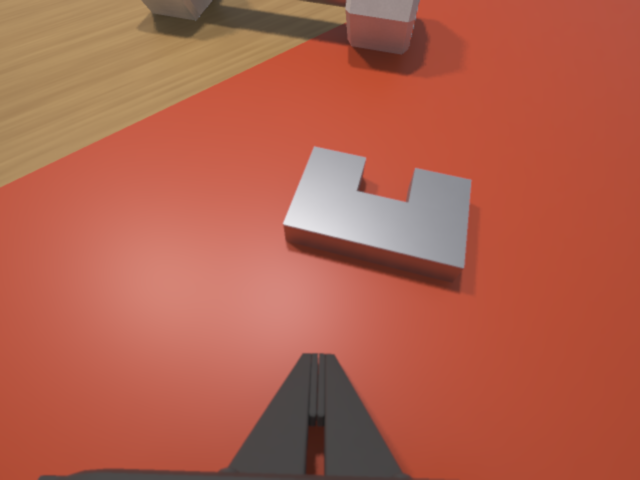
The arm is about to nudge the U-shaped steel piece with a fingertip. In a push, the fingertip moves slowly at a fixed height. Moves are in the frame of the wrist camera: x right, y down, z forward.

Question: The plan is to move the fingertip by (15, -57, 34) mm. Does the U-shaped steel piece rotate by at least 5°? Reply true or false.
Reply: true

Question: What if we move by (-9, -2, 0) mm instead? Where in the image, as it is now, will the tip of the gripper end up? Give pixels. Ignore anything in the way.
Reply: (293, 350)

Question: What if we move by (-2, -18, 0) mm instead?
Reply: (313, 305)

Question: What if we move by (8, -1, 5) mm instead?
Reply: (339, 350)
